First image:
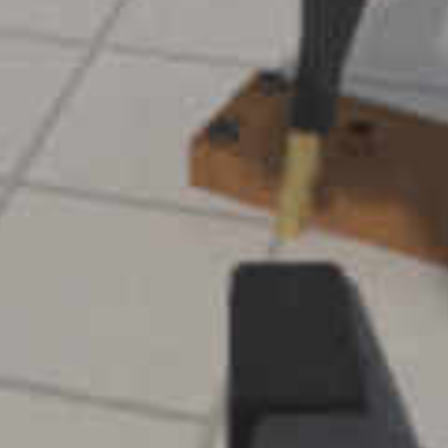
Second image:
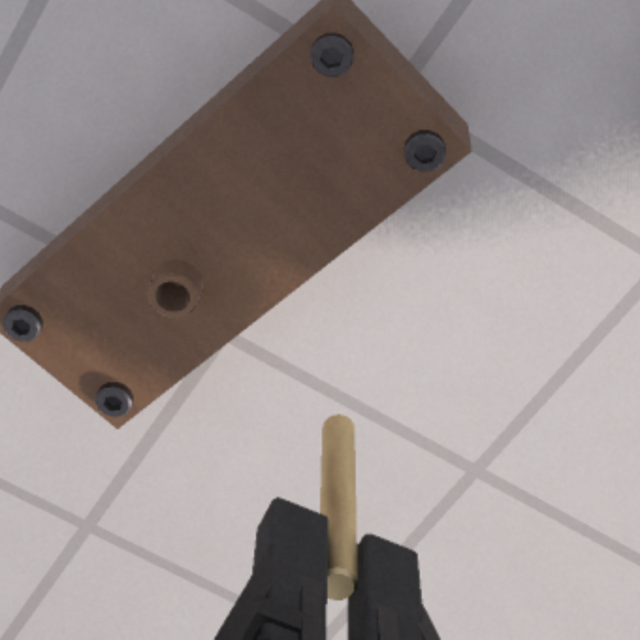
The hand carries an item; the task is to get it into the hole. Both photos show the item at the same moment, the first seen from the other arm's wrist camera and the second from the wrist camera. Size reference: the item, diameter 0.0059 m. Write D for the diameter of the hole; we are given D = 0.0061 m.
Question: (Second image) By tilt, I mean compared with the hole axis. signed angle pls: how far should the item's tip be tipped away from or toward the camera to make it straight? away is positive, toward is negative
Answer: -6°
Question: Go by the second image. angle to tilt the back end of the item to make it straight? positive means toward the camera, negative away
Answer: -6°
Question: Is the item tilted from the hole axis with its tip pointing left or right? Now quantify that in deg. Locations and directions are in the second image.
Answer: 1° left
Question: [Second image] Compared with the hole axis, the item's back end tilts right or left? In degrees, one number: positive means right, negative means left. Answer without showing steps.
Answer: 1
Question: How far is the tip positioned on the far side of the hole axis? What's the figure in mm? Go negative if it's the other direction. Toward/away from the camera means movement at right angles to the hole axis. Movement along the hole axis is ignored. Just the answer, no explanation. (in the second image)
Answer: 20.8
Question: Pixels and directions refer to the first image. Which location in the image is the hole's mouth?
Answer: (359, 128)
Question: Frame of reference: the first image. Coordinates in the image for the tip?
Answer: (289, 233)
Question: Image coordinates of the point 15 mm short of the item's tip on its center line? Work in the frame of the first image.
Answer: (300, 169)
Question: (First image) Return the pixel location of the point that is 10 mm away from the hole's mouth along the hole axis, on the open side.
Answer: (362, 88)
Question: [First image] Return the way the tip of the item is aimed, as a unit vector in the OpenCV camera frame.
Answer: [-0.12, 0.85, 0.52]
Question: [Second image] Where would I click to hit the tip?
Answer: (338, 426)
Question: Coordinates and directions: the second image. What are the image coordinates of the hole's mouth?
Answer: (172, 296)
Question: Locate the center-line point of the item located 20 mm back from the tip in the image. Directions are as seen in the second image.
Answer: (338, 495)
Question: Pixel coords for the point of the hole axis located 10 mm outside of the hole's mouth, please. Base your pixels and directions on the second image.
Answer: (161, 329)
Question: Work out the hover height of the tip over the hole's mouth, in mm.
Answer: 0.4
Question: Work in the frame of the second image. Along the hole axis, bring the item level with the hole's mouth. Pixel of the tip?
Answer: (338, 425)
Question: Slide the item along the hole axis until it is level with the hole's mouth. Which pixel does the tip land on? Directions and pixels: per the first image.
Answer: (289, 234)
